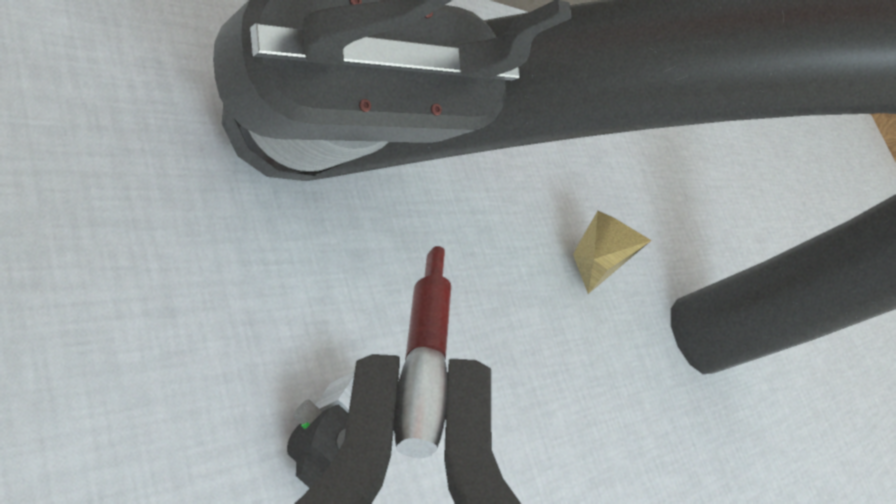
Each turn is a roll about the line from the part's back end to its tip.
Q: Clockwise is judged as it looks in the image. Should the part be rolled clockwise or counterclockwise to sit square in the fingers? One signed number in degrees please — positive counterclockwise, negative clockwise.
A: 26
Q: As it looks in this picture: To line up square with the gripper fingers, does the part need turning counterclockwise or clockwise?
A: counterclockwise
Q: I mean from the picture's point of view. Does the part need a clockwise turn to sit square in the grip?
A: no
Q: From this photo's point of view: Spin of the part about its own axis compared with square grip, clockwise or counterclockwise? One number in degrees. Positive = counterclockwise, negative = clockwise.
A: -26
